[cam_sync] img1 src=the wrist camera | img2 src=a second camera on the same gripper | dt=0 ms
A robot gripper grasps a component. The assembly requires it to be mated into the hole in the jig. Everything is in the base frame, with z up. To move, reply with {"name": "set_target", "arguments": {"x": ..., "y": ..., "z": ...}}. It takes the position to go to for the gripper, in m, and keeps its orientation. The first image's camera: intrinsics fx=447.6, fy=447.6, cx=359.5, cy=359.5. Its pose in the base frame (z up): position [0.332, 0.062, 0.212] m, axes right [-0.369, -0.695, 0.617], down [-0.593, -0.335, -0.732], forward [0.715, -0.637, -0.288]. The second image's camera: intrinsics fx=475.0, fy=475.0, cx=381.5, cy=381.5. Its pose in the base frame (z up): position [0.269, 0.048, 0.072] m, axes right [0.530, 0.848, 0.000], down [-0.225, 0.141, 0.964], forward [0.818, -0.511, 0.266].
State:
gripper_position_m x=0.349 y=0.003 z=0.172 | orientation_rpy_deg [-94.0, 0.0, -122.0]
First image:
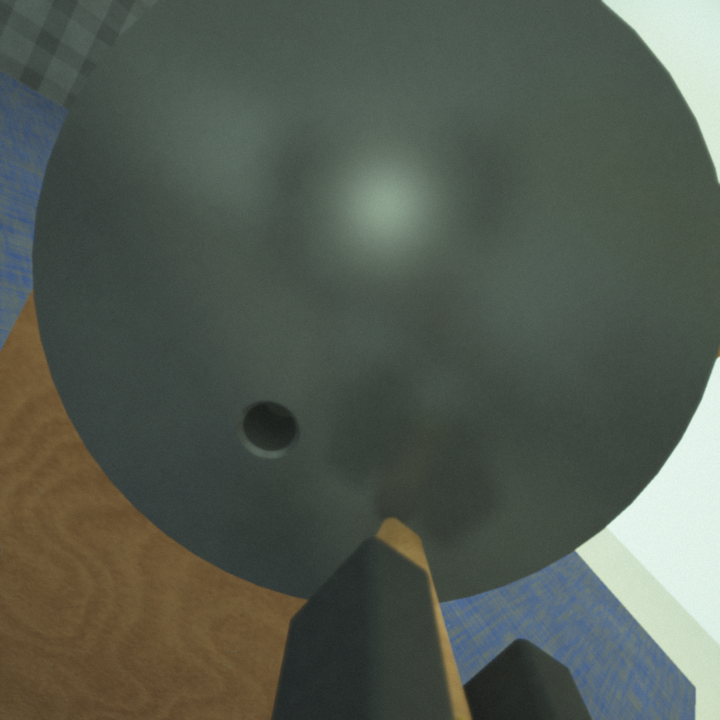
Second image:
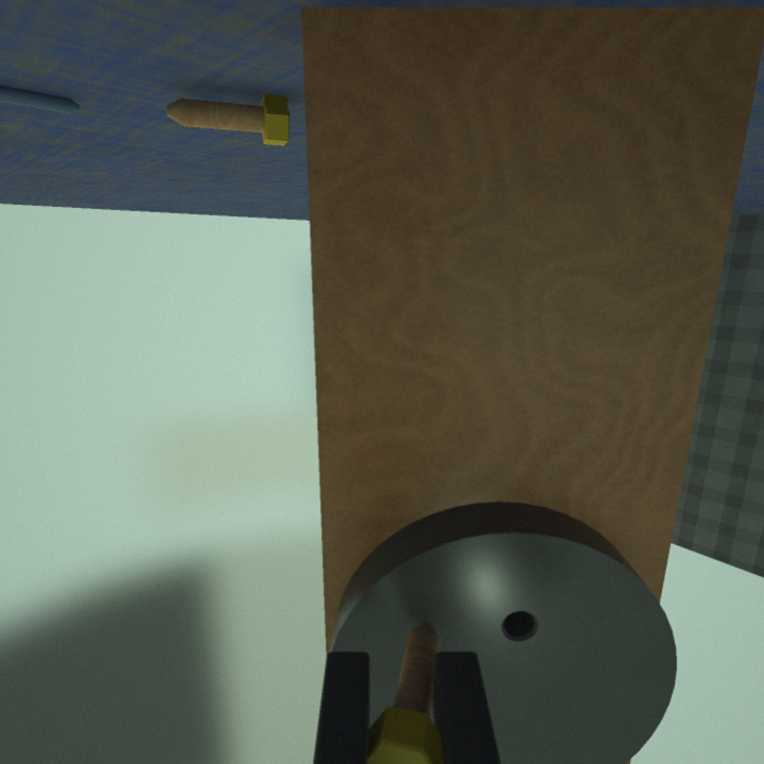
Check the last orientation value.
[-94.0, 0.0, -122.0]

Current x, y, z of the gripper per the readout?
x=0.349 y=0.003 z=0.172

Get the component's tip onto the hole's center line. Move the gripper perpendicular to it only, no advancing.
{"name": "set_target", "arguments": {"x": 0.363, "y": 0.025, "z": 0.173}}
